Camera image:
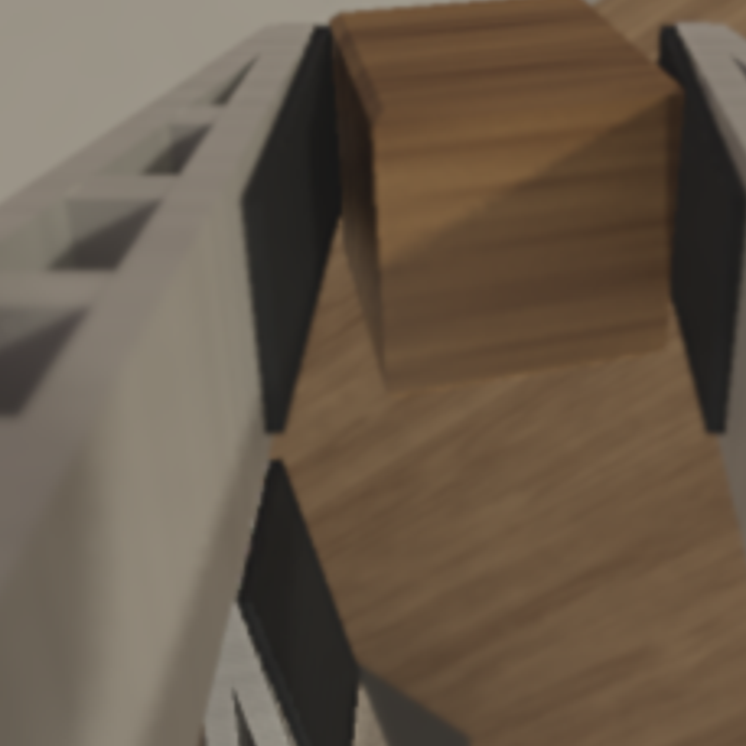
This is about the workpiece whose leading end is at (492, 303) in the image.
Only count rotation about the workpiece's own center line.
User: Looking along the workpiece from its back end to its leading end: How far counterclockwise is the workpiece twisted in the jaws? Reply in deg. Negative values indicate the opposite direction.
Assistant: 15
